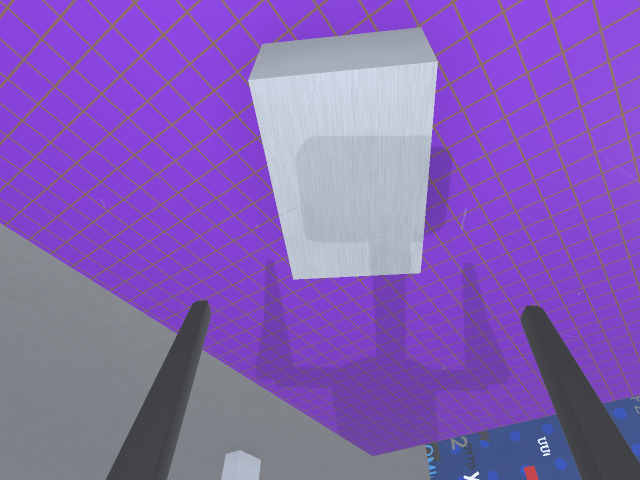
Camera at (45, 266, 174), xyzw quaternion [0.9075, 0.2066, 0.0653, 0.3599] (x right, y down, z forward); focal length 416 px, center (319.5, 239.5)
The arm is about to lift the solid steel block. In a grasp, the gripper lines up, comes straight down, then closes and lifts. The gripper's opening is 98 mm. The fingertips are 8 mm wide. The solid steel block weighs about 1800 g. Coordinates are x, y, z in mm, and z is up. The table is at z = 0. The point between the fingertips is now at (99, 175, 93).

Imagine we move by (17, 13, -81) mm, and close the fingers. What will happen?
A finger hits the solid steel block on the way in.

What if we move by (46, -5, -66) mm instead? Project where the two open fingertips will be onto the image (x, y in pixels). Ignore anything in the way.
(333, 228) and (544, 230)

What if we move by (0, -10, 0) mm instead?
(202, 322) and (501, 327)
